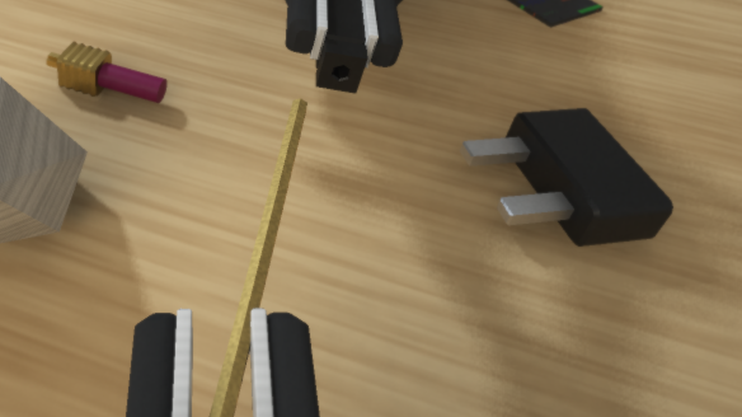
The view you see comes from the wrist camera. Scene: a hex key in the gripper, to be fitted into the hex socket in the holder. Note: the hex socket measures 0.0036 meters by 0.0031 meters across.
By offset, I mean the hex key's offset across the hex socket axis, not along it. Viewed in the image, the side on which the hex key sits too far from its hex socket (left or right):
Left

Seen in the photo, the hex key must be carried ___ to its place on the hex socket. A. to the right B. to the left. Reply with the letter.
A

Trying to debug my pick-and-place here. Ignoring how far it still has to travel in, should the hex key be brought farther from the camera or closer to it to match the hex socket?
Farther

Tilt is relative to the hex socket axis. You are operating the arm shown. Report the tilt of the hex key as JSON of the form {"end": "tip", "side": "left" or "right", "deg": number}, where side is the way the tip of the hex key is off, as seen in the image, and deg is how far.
{"end": "tip", "side": "right", "deg": 8}

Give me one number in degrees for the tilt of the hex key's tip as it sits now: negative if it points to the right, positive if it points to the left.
-8°
